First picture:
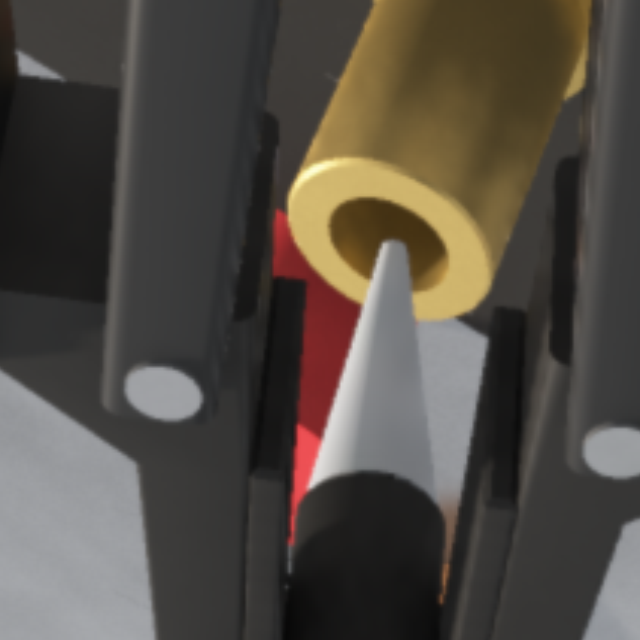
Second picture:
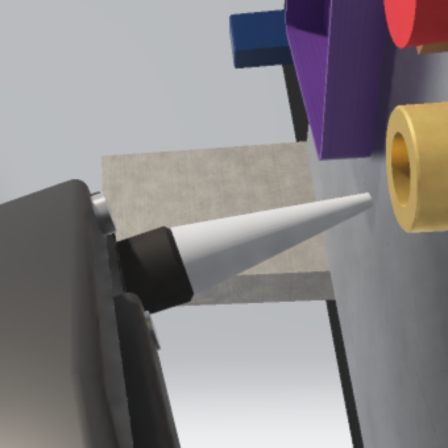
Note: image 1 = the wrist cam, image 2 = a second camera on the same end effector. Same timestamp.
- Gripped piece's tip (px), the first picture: (394, 249)
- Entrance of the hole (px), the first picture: (388, 245)
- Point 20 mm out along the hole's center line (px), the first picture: (320, 408)
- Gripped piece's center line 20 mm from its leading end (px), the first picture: (379, 418)
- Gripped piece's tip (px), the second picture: (370, 199)
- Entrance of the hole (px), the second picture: (400, 169)
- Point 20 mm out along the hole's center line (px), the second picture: (273, 177)
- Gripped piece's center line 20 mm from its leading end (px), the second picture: (247, 240)
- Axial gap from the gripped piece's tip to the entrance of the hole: 6.3 mm
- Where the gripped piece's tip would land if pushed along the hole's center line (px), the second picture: (412, 197)
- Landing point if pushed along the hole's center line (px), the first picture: (415, 199)

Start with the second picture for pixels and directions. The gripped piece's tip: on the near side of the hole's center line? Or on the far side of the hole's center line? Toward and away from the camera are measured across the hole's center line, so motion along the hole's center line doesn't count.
Near side

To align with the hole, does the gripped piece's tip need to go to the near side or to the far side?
Far side

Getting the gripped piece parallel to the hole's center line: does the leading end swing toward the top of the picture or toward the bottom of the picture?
Down

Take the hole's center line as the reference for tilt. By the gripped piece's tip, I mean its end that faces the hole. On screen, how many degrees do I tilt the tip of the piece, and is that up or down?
15.4°, down

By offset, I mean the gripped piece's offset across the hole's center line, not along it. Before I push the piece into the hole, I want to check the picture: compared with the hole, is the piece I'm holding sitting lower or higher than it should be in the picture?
lower

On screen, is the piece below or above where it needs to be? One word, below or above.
below

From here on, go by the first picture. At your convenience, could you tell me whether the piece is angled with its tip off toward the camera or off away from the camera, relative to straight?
Away
